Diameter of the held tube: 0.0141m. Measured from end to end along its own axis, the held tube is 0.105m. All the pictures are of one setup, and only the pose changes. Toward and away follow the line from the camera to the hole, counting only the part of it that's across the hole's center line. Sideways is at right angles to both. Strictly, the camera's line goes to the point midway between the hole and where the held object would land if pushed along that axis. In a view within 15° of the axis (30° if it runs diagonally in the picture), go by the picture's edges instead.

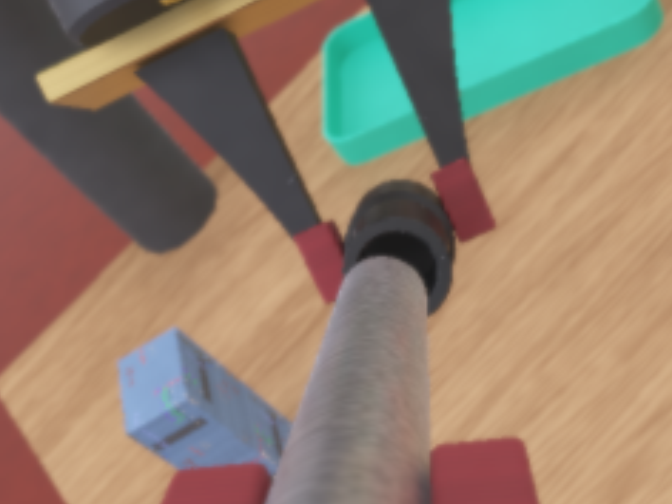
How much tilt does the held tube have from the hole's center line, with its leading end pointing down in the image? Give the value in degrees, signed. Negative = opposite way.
0
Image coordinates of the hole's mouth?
[397, 273]

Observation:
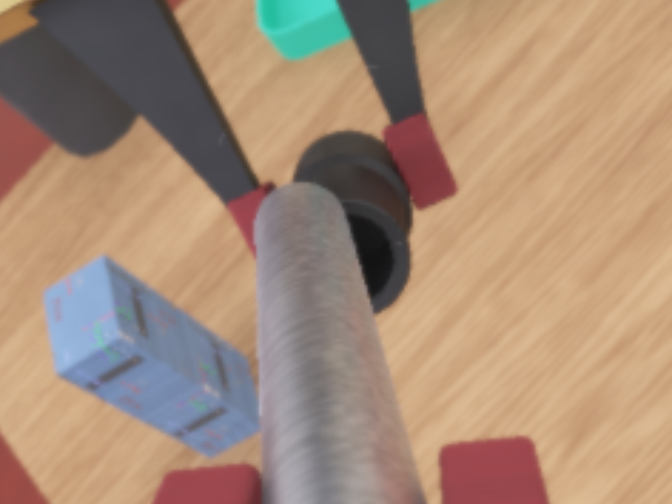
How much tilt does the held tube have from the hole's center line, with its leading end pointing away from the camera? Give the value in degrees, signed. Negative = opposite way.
-1
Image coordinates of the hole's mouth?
[348, 262]

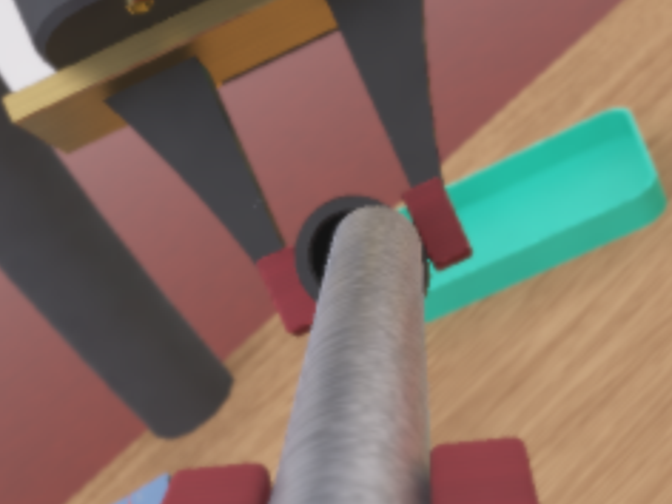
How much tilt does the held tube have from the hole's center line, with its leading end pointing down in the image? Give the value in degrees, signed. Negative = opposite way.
-21
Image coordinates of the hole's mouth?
[354, 256]

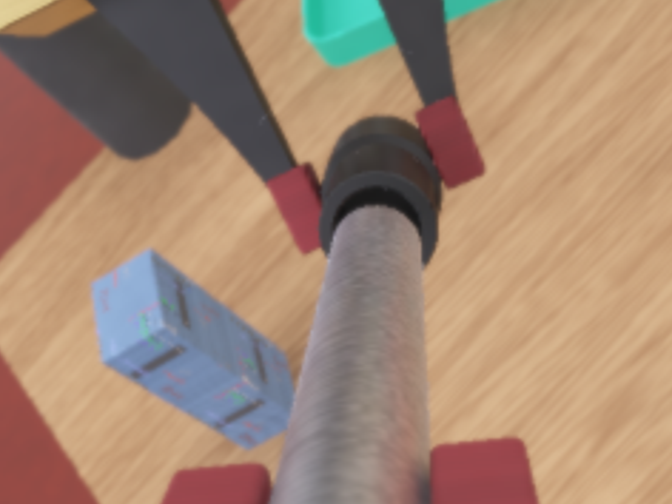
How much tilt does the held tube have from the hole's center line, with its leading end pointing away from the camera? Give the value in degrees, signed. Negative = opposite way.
0
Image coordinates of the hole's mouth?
[378, 232]

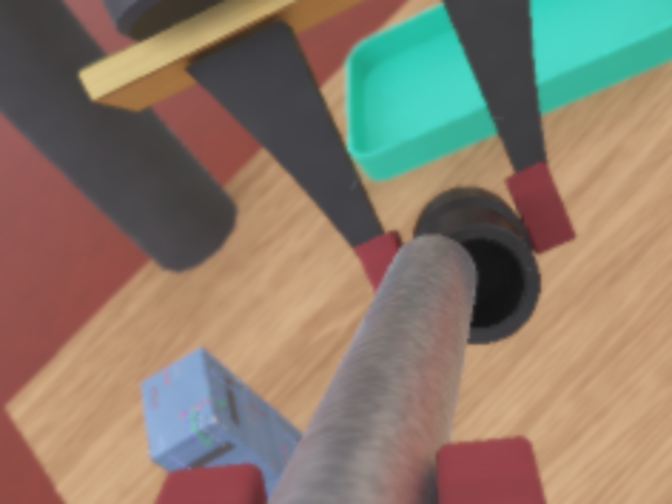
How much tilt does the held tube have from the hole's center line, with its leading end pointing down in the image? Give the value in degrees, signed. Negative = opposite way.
-4
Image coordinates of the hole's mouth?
[480, 285]

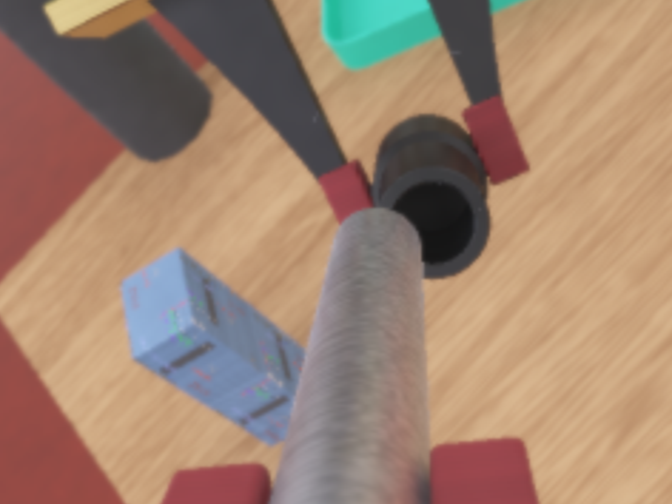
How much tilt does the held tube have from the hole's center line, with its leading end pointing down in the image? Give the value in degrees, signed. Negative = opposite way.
0
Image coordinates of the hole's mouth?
[433, 225]

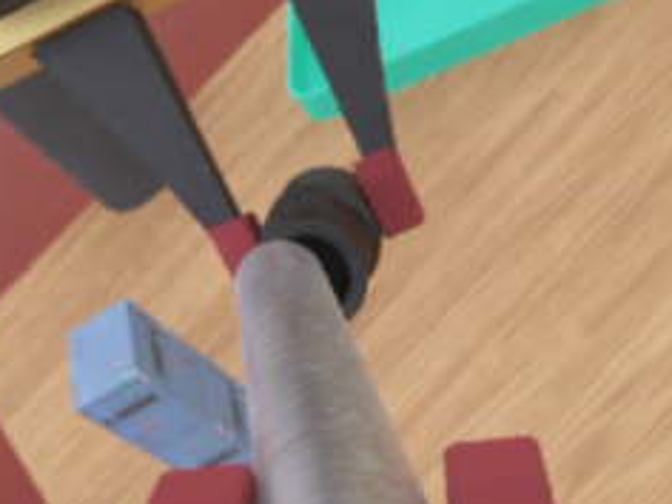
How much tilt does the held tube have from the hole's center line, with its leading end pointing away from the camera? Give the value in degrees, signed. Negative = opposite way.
+5
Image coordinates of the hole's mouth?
[308, 279]
